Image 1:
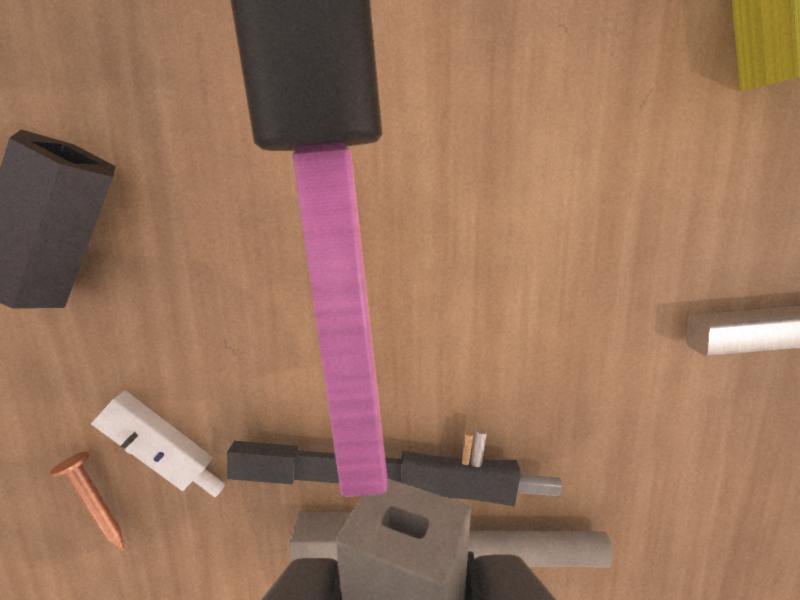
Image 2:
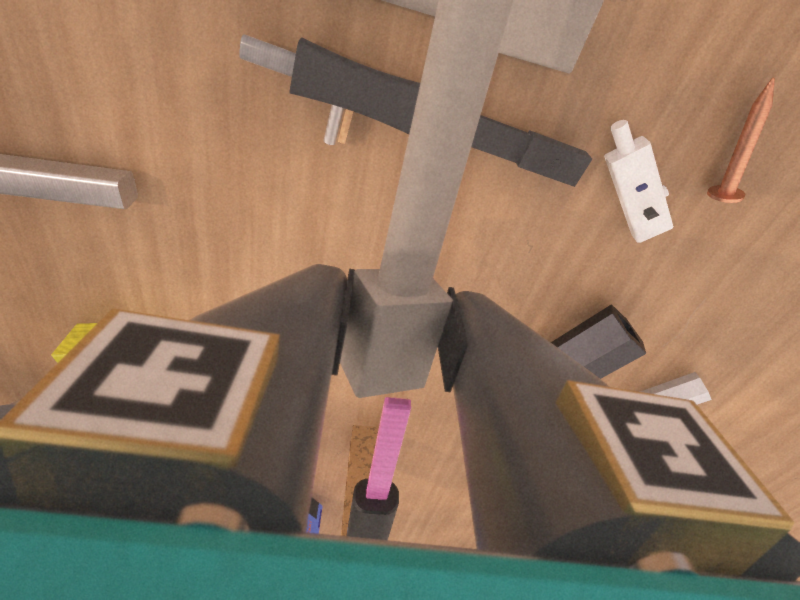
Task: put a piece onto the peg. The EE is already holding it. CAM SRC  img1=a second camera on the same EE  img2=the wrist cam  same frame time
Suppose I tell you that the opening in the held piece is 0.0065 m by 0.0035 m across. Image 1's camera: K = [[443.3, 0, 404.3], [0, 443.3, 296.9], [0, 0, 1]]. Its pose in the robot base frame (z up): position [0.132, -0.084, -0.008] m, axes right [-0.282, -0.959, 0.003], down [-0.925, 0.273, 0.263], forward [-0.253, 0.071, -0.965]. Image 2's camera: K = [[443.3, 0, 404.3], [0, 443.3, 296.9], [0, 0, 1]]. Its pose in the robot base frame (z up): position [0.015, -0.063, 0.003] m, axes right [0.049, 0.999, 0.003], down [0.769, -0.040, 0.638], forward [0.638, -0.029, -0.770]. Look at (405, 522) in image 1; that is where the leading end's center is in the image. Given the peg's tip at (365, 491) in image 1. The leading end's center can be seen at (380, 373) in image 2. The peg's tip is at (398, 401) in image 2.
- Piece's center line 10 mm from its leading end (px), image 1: (406, 569)
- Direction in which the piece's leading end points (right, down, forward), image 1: [-0.01, -0.91, -0.41]
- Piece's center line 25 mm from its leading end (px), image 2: (406, 271)
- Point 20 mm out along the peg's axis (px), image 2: (413, 337)
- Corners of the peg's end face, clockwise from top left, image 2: (388, 397), (408, 399), (408, 405), (387, 403)
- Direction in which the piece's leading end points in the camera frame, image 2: [-0.22, 0.84, 0.49]
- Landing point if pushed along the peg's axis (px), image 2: (377, 393)
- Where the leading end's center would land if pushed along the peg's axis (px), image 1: (401, 480)
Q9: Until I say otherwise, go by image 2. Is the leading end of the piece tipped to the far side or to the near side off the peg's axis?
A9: Near side
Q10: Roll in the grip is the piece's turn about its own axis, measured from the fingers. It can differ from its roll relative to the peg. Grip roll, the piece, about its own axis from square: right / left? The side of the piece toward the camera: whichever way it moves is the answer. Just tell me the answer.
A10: Right
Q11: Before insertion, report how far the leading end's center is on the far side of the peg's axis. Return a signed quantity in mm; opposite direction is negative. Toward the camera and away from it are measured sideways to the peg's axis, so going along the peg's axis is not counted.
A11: 1
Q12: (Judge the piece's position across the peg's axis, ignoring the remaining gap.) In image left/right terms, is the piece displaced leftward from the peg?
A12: Yes
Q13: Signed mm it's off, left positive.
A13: 5 mm
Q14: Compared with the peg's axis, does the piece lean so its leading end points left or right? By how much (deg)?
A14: 3 deg left
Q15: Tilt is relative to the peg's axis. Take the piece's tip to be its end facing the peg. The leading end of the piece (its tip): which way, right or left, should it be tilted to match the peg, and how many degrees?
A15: Right, 3°
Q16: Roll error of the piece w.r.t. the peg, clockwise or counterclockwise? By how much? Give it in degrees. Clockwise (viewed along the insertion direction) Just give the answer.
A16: 23 deg counterclockwise
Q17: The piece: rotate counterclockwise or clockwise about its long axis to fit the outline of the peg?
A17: Clockwise
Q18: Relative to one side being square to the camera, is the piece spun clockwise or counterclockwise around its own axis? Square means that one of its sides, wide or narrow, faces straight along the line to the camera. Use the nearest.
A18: Counterclockwise
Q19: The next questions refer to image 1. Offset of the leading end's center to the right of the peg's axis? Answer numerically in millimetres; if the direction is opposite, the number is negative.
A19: 5
